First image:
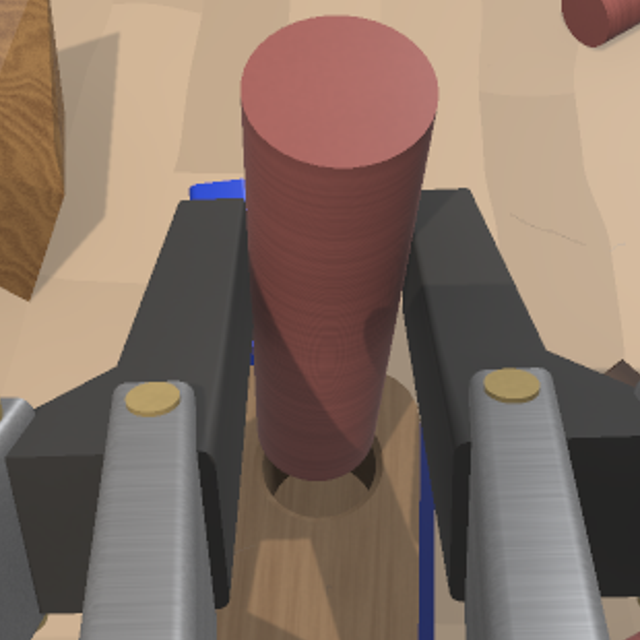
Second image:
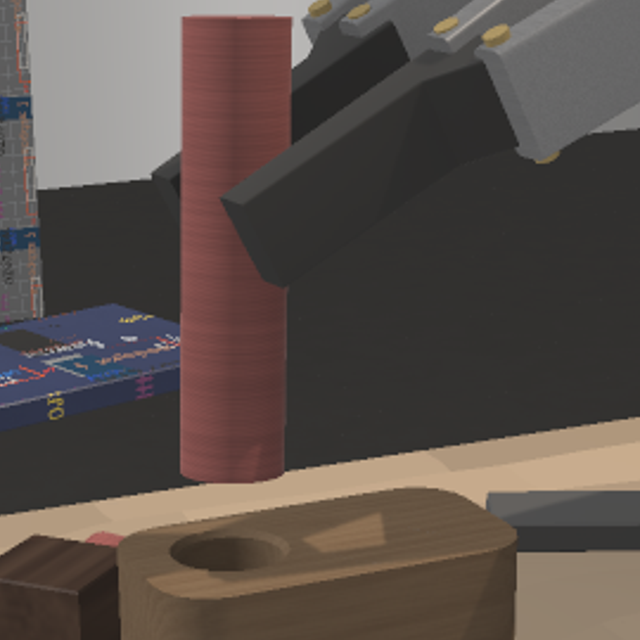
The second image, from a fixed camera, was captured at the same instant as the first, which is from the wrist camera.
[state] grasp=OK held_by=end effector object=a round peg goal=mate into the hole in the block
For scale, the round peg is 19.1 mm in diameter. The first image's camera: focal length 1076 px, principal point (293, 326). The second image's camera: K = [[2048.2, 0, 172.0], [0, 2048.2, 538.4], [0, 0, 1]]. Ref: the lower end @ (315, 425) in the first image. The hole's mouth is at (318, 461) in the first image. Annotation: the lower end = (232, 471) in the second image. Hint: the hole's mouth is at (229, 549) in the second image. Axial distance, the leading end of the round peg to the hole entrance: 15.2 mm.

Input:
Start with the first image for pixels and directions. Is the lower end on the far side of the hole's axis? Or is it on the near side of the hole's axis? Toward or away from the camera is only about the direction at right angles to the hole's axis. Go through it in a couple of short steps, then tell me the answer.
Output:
The first image: lower end at (315, 425), hole at (318, 461)
The second image: lower end at (232, 471), hole at (229, 549)
Let g be the gap along the axis, d the offset away from the first image's camera, and s the offset to the right in the first image
s ≈ -0.1 mm
In the first image it looks 5.7 mm out along the axis: 0.43 g + 0.9 d = 5.7
In the second image it looks 14.3 mm out along the axis: 0.94 g - 0.17 d + 0.31 s = 14.3
Solving: g = 15.1 mm, d = -0.9 mm
So: Near side
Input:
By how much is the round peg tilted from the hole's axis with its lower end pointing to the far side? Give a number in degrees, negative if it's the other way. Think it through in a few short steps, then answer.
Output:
If it were straight, the round peg would be seen about 27° from end-on
It's seen about 24° from end-on
Its back end leans 27 - 24 = 3° to the near side, so its lower end points to the far side
So: 3
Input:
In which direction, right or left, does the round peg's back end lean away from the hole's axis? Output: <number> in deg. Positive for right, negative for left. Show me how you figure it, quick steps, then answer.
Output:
Lower end at (315, 425)
50 mm back along its center line: (327, 259)
If it were straight, that would be at (303, 237)
The difference has a component of 22.5 px right
At about 8.23 px/mm, that's 22.5 / 8.23 = 2.7 mm
Its back end leans asin(2.7 / 50) = 3° that way, so its lower end points left
So: 3
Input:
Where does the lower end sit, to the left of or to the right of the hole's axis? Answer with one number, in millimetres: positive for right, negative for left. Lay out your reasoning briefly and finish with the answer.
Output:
Lower end at (315, 425), hole at (318, 461)
Gap along the axis ≈ 15.2 mm
Pushed straight in, it lands at (318, 466)
Its miss has a component of 0.4 px left
Scale that way ≈ 5.76 px/mm
Offset = 0.4 / 5.76 = 0.1 mm
So: -0.1
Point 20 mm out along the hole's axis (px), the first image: (315, 406)
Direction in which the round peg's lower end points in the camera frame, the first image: [-0.01, 0.48, 0.88]
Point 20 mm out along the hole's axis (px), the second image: (226, 446)
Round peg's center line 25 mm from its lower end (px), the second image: (233, 336)
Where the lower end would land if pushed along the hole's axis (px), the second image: (234, 548)
